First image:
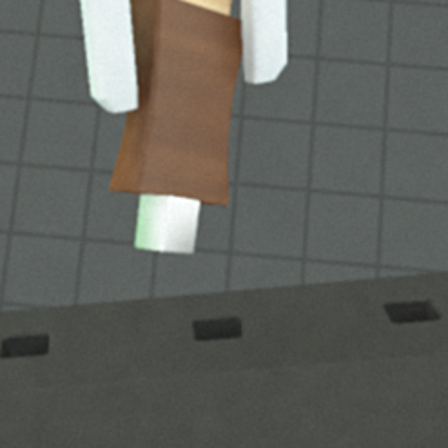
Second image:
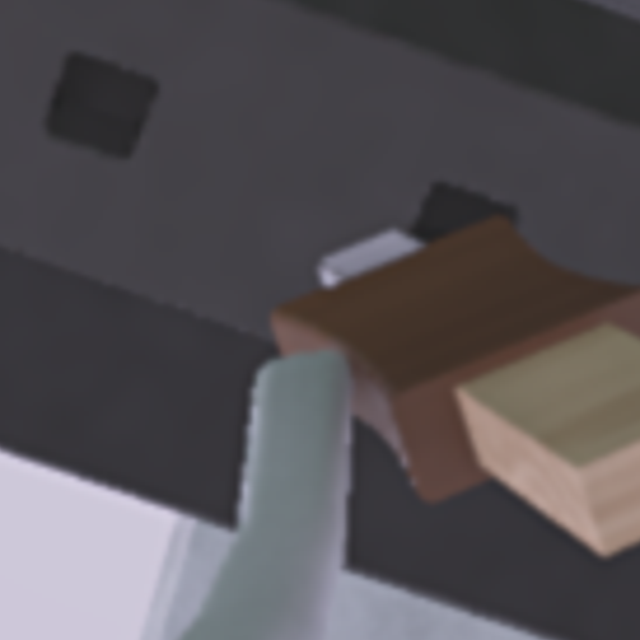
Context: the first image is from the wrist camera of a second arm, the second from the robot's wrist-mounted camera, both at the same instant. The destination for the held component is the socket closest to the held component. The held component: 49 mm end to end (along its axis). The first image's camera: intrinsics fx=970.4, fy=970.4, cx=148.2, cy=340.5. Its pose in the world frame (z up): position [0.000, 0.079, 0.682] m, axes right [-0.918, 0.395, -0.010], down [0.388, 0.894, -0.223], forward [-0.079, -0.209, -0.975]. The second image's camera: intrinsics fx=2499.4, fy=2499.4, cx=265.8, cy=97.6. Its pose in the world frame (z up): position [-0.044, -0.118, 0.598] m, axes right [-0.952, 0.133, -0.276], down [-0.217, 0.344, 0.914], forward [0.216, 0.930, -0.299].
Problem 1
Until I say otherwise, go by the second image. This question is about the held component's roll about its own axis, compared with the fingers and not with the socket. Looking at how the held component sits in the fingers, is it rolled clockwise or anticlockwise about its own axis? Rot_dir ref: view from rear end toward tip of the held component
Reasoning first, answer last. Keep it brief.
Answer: Across its tip, its midline runs from (330, 302) to (410, 269)
Square in the fingers, that would run from (327, 291) to (412, 280)
So it's rolled about 15° anticlockwise
=> anticlockwise
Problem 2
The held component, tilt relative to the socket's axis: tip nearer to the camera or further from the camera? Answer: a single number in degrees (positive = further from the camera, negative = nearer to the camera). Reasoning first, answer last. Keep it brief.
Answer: Tip at (370, 285)
30 mm back along its center line: (534, 387)
If it were straight, that would be at (361, 532)
The difference has a component of 122.0 px nearer to the camera
At about 15.64 px/mm, that's 122.0 / 15.64 = 7.8 mm
Its rear end leans asin(7.8 / 30) = 15° that way, so its tip points further from the camera
=> +15
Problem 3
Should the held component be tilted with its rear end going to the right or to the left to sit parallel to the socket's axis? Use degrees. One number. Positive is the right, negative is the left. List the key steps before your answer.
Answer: Tip at (370, 285)
30 mm back along its center line: (534, 387)
If it were straight, that would be at (361, 532)
The difference has a component of 172.9 px to the right
At about 18.12 px/mm, that's 172.9 / 18.12 = 9.5 mm
Its rear end leans asin(9.5 / 30) = 18° that way, so its tip points to the left
=> -18
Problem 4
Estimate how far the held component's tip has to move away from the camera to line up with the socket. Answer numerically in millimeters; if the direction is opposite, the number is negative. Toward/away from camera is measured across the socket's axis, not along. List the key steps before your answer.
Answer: The second image: tip at (370, 285), socket at (461, 235)
The first image: tip at (164, 250), socket at (217, 327)
Let g be the gap along the axis, d the offset away from the second image's camera, and s the offset to the right in the second image
s ≈ -6.2 mm
In the second image it looks 3.2 mm out along the axis: 0.44 g + 0.9 d + 0.04 s = 3.2
In the first image it looks 10.7 mm out along the axis: 0.89 g - 0.41 d + 0.19 s = 10.7
Solving: g = 12.3 mm, d = -2.2 mm
=> +2.2
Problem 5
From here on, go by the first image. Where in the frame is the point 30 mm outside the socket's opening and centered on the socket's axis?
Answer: (205, 116)
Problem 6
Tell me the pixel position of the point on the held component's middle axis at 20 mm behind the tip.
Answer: (181, 100)
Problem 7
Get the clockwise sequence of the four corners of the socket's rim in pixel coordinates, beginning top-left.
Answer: (192, 319), (238, 315), (244, 336), (195, 340)
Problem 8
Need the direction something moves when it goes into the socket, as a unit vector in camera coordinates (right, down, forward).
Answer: [0.08, 0.88, 0.46]
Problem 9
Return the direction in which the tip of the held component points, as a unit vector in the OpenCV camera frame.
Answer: [-0.11, 0.99, 0.10]
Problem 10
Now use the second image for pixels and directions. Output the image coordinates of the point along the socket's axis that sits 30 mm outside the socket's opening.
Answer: (469, 453)
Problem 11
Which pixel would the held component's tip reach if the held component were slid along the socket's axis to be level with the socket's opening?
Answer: (373, 206)
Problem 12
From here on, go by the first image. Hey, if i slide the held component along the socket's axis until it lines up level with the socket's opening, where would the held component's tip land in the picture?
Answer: (170, 332)
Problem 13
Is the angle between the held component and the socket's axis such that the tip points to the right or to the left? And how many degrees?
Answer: 11 degrees left
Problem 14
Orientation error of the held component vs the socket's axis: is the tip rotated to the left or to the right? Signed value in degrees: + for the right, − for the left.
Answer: -11
